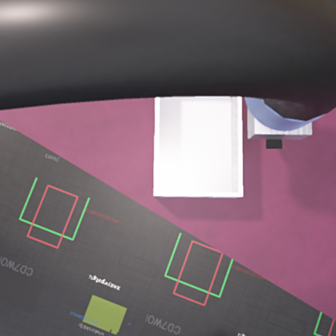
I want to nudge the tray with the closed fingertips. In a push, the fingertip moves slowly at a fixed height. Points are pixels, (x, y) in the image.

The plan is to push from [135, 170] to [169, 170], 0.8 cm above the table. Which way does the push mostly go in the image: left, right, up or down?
right

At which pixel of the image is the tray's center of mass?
[195, 136]

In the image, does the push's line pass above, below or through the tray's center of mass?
Below it

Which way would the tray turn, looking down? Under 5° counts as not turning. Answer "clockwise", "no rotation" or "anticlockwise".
anticlockwise
